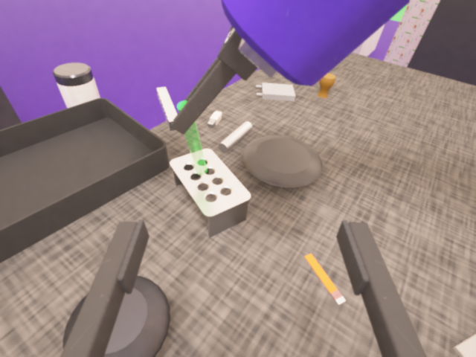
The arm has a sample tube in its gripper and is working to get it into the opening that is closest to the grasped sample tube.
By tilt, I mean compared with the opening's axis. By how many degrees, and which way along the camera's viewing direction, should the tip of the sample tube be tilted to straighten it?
10° toward the camera

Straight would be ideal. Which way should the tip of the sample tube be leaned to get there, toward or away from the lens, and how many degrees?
Toward the lens, 10°

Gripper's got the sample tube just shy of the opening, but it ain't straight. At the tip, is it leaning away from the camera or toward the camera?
Away

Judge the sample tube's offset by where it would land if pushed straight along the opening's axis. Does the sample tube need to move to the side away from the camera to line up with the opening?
No

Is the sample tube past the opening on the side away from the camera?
Yes

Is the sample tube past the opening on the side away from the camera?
Yes

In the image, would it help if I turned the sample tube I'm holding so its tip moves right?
No
